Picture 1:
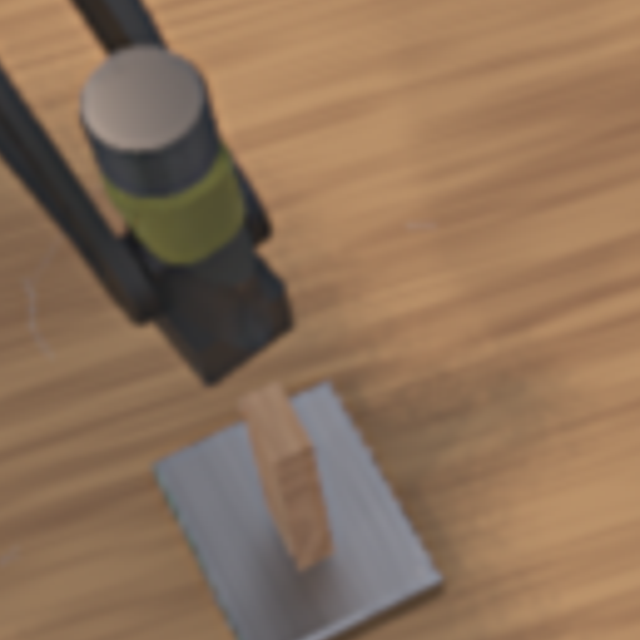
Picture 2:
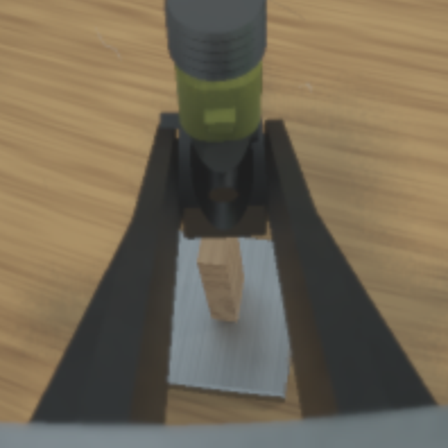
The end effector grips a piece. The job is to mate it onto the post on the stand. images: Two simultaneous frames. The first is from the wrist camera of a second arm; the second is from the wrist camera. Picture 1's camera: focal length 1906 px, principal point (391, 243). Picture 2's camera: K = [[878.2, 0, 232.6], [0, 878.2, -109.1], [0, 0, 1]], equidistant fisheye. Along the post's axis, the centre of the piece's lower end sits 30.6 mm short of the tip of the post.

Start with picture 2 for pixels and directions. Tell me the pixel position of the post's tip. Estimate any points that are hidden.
(216, 238)

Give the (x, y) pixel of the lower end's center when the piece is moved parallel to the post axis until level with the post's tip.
(234, 255)

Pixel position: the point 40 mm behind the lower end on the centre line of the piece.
(217, 50)

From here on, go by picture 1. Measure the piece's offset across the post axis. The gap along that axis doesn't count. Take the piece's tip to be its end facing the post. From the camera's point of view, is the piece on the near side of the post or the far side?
The far side.

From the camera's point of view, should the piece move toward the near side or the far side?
Toward the near side.

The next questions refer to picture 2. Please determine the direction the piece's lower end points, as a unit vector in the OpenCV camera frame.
[0.01, 0.79, 0.61]

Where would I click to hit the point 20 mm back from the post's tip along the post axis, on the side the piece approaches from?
(207, 196)

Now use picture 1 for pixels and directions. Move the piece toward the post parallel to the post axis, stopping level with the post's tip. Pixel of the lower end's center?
(238, 415)

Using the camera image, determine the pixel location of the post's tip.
(275, 421)

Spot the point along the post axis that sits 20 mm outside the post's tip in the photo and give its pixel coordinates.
(259, 352)

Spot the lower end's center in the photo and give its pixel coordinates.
(209, 305)

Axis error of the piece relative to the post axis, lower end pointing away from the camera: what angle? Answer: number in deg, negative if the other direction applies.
5

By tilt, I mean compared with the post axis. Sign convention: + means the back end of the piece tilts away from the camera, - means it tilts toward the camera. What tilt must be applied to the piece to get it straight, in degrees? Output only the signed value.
+5

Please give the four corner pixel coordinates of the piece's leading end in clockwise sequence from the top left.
(120, 285), (209, 223), (299, 326), (208, 392)

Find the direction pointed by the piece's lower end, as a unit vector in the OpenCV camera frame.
[0.07, 0.49, 0.87]

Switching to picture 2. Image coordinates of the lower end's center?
(223, 190)

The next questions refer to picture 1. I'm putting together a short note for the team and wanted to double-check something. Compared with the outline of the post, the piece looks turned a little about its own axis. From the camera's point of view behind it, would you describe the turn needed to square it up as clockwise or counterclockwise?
Clockwise

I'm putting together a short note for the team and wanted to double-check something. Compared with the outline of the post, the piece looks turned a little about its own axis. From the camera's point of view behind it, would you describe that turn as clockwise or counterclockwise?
Counterclockwise
